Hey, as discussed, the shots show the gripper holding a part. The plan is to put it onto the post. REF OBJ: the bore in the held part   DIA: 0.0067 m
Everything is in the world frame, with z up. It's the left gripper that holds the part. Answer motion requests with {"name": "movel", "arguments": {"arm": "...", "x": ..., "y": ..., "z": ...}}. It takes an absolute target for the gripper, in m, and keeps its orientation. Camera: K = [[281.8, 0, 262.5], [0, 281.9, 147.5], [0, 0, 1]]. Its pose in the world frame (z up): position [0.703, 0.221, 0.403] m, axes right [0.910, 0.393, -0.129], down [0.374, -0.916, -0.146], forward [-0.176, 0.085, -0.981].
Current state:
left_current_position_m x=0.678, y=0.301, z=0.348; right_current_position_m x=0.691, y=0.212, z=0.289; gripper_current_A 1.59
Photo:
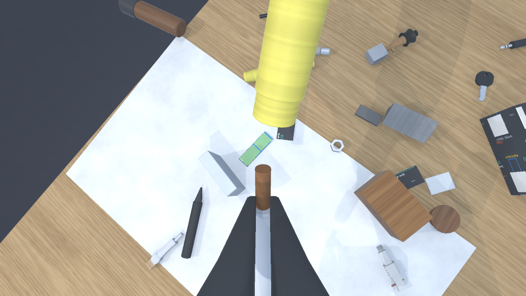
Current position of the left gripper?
x=0.678, y=0.301, z=0.348
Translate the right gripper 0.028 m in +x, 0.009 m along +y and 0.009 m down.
{"name": "movel", "arguments": {"arm": "right", "x": 0.719, "y": 0.221, "z": 0.280}}
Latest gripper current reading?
1.59 A
